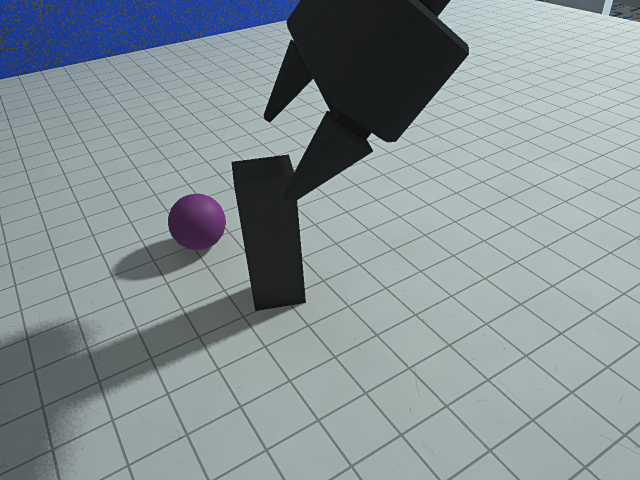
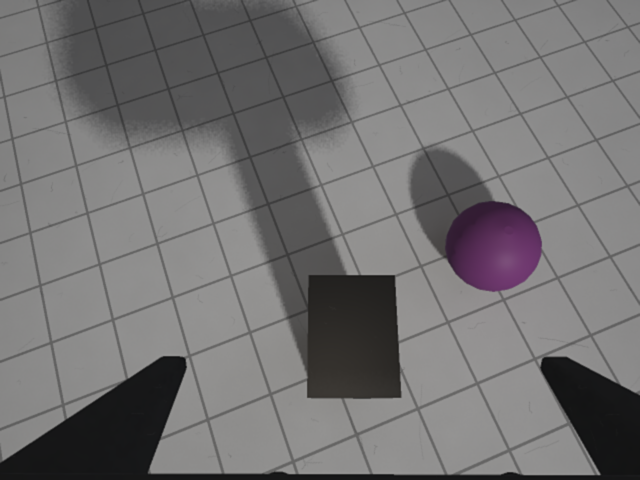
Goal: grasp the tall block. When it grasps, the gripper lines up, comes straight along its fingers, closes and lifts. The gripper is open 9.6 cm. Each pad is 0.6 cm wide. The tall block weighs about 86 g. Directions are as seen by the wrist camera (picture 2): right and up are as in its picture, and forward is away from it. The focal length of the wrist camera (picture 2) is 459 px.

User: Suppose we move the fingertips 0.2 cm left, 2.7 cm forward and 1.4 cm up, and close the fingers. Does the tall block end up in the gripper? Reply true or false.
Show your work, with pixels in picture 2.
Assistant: Open fingertips: (204, 297) and (496, 297)
Their height above the table: 8.8 cm
Way in: clear.
The fingers overlap it by 2.0 cm from their tips.
Width at the pads: 2.6 cm
Once gripped, the pads press on it head-on.
Weight: about 86 g
Center of mass: (345, 351)
The pads can hold that.
Answer: true

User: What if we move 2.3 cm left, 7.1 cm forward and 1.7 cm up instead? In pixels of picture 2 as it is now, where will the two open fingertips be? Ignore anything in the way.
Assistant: (181, 277) and (407, 277)
